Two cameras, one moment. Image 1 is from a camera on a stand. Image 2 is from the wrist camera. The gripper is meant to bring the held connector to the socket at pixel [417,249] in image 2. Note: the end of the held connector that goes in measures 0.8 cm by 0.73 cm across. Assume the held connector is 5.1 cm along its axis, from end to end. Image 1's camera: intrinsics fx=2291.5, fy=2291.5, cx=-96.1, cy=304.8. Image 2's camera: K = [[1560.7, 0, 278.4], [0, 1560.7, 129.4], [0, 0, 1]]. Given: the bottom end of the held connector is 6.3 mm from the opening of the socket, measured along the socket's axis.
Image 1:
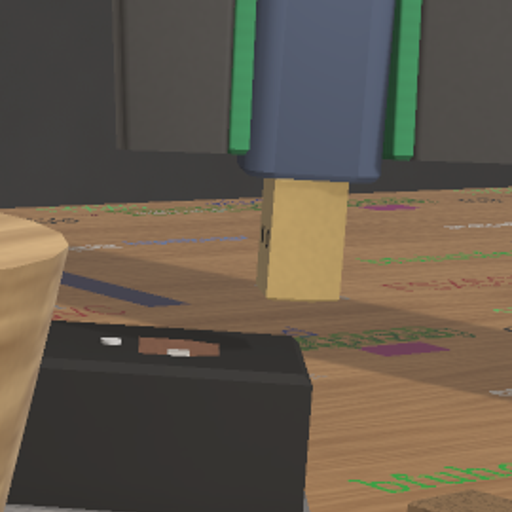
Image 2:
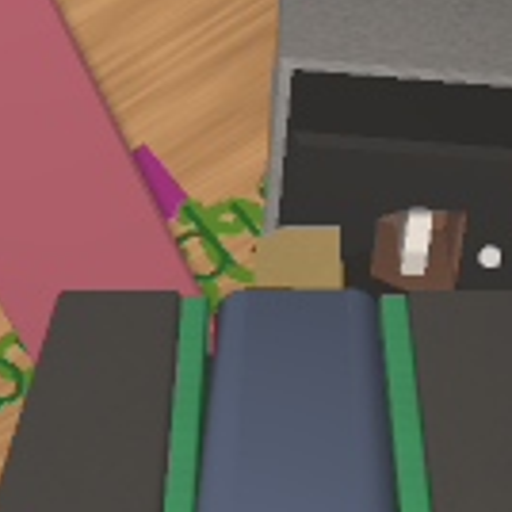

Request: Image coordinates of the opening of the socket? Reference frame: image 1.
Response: (179, 347)
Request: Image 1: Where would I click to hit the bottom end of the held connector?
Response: (297, 295)
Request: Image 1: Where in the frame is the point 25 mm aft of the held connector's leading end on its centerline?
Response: (317, 41)
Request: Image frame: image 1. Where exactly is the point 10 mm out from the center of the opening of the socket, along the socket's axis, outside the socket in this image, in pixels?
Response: (185, 249)
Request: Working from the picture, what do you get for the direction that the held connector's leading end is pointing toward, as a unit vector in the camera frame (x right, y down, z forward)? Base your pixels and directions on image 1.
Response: [-0.05, 0.98, 0.17]
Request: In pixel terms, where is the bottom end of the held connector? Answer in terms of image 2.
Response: (297, 262)
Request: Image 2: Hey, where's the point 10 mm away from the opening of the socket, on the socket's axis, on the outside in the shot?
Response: (424, 308)
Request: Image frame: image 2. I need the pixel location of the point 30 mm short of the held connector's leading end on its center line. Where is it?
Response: (295, 480)
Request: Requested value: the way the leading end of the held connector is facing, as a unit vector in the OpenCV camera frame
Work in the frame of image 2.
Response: [0.02, -0.44, 0.90]
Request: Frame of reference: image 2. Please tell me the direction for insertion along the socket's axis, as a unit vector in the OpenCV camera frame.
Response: [0.01, -0.44, 0.90]
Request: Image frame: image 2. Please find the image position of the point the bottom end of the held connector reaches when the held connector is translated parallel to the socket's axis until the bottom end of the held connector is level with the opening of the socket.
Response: (297, 227)
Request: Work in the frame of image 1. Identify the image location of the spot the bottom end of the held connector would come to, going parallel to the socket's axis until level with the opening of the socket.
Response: (292, 357)
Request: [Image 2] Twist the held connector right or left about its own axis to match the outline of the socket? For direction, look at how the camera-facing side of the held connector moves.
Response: Right
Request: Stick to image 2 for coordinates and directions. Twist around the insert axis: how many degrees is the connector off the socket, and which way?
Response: 5°, counterclockwise
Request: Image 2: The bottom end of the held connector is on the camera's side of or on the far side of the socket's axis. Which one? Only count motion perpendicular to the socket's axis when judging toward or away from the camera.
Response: Camera's side
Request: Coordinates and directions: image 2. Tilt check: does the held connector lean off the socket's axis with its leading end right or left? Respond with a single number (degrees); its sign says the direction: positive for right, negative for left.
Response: 0
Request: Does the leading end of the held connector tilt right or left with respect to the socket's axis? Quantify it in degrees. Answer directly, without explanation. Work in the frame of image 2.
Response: 0°
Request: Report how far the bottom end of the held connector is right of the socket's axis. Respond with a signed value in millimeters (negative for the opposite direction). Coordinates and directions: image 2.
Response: -10.9
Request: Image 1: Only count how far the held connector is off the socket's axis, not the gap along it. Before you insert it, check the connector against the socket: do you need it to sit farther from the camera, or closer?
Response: Farther
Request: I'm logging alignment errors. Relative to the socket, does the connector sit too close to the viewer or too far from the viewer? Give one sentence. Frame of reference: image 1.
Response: It sits too close to the viewer.
